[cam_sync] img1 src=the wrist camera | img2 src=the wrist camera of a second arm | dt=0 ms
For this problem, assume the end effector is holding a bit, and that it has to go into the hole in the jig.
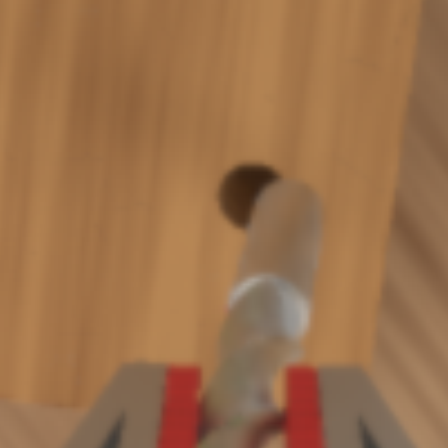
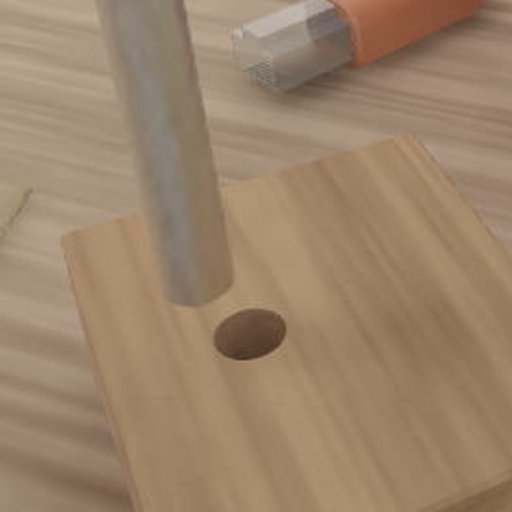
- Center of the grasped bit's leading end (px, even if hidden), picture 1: (290,211)
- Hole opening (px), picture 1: (253,197)
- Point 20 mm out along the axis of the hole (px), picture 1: (234,245)
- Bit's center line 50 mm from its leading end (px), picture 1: (253,380)
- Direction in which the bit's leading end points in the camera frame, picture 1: [0.07, -0.28, 0.96]
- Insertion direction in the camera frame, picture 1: [0.09, -0.25, 0.96]
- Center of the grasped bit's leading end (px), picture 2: (199,286)
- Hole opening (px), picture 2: (250,333)
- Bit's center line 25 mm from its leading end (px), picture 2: (150,53)
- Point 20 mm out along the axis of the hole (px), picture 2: (225,169)
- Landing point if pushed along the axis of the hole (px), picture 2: (211,356)
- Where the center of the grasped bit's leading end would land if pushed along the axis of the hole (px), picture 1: (296,191)

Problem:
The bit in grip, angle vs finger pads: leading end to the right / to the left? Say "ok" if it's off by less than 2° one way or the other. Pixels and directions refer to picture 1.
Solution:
Right

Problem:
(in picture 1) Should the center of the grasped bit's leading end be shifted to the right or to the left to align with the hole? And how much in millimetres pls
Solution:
Left, 4.3 mm

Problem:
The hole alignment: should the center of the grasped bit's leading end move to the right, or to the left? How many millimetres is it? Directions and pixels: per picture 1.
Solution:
Left, 4.3 mm

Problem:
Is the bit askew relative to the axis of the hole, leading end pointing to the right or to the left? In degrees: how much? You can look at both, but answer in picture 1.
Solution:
Left, 1°

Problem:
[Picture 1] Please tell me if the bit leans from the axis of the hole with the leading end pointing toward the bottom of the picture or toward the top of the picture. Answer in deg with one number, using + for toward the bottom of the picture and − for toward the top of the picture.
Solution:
-1

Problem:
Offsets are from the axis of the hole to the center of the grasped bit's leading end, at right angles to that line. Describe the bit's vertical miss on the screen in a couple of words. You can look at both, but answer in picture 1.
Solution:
Too far up

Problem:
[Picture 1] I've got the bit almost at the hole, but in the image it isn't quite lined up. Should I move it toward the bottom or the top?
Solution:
bottom
